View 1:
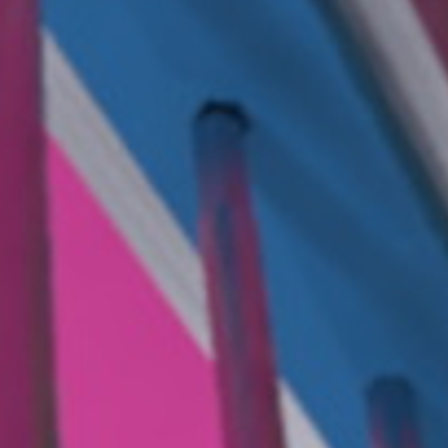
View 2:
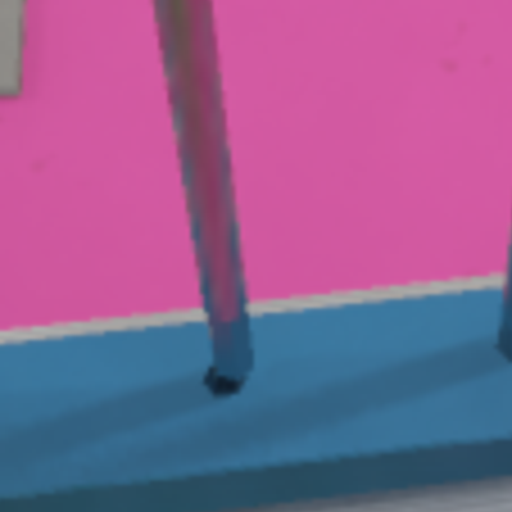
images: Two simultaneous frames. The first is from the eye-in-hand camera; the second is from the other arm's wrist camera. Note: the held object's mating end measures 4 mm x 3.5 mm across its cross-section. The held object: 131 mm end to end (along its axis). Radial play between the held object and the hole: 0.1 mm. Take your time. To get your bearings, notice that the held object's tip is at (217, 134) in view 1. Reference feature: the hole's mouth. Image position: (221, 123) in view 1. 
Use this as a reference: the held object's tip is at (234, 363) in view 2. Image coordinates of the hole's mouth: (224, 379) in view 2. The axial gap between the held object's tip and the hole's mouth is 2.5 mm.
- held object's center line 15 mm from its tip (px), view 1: (234, 279)
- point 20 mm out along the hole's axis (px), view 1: (242, 317)
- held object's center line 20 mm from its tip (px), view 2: (215, 232)
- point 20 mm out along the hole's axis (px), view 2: (204, 249)
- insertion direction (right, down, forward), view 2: [0.00, 0.45, 0.89]
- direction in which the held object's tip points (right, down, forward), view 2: [0.00, 0.44, 0.90]
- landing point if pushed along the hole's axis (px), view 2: (236, 377)
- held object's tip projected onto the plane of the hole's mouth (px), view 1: (214, 112)
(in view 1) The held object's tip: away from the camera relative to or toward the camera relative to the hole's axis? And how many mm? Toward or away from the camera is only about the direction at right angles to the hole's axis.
1.0 mm toward
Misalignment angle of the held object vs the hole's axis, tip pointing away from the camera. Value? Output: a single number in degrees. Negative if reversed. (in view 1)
0
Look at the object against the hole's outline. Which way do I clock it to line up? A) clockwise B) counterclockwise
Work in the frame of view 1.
B
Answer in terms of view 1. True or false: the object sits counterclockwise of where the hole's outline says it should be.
False.
